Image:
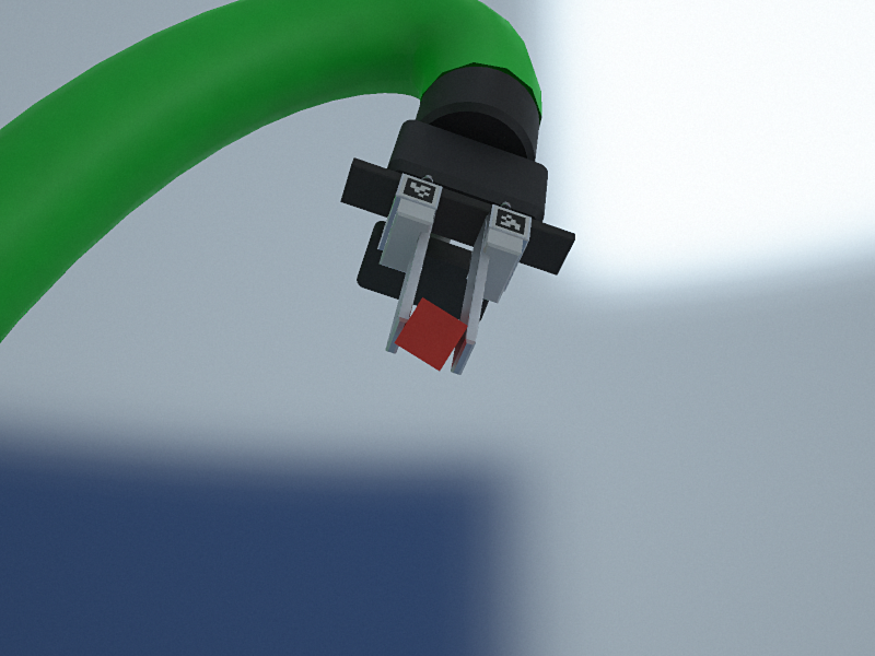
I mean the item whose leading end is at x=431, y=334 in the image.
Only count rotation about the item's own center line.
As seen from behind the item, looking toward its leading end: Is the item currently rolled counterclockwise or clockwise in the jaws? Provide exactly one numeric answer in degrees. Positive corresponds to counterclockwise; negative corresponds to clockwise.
14
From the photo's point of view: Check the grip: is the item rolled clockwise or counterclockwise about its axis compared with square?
Clockwise
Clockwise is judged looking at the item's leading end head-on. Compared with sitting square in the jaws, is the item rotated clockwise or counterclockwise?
Clockwise
